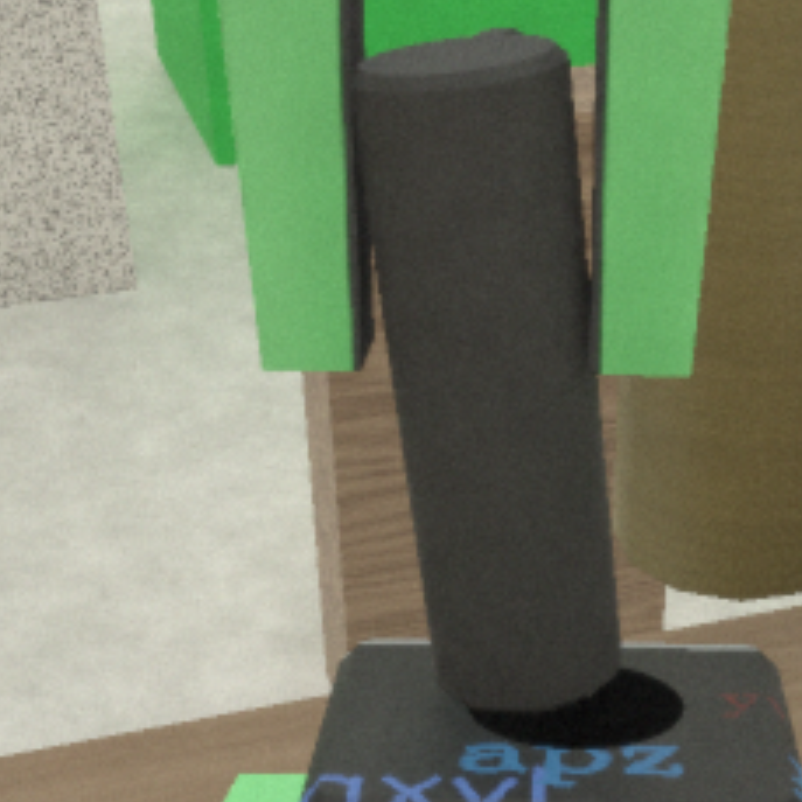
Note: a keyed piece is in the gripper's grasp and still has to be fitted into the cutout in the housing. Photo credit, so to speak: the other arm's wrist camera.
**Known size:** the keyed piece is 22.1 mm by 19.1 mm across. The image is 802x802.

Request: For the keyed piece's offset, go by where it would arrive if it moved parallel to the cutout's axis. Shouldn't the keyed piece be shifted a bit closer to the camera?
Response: Yes
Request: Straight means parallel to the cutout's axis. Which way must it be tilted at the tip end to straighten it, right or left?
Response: left
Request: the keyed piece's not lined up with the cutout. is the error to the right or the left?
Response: to the left
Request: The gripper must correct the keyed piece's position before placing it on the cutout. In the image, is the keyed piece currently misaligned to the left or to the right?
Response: To the left
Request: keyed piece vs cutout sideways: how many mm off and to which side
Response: 5 mm, left
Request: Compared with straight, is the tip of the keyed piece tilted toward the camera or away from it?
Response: The tip is tilted 4.2° away from the camera.
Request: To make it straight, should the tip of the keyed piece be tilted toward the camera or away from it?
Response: The tip should be tilted 4.2° toward the camera.
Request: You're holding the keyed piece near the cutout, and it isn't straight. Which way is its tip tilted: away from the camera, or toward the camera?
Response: away
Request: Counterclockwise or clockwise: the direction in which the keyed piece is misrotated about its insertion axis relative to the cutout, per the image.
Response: clockwise
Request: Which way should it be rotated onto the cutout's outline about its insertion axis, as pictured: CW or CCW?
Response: CCW
